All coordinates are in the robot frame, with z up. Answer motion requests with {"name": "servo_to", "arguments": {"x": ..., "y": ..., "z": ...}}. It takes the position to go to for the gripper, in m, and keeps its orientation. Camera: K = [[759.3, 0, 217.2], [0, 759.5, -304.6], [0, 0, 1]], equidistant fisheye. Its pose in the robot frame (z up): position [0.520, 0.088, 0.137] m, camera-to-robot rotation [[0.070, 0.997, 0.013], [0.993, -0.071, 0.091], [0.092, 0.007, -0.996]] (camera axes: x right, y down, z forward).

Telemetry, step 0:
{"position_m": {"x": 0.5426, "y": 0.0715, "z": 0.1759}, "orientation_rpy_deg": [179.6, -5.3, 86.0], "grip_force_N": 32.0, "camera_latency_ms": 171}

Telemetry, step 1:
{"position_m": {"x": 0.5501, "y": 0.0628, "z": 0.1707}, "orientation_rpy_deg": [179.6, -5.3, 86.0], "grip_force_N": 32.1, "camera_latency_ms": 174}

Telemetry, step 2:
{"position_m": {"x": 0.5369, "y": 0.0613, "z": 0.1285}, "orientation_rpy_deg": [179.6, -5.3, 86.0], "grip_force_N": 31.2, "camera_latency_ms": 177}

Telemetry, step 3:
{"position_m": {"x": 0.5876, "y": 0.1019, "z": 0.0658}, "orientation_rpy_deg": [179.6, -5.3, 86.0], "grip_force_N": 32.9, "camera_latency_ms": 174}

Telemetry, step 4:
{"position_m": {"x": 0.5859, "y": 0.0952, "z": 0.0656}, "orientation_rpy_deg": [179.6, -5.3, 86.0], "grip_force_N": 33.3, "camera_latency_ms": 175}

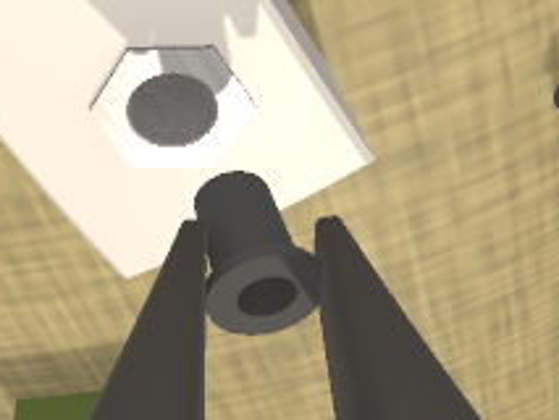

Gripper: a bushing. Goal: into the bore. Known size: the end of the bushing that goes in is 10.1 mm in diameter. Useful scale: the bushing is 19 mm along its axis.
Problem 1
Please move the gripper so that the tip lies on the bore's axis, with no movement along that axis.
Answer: {"name": "servo_to", "arguments": {"x": 0.5810, "y": 0.0886, "z": 0.0656}}

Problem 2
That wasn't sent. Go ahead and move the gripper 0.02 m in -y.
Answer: {"name": "servo_to", "arguments": {"x": 0.5859, "y": 0.0752, "z": 0.0656}}

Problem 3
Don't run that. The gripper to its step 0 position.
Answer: {"name": "servo_to", "arguments": {"x": 0.5426, "y": 0.0715, "z": 0.1759}}
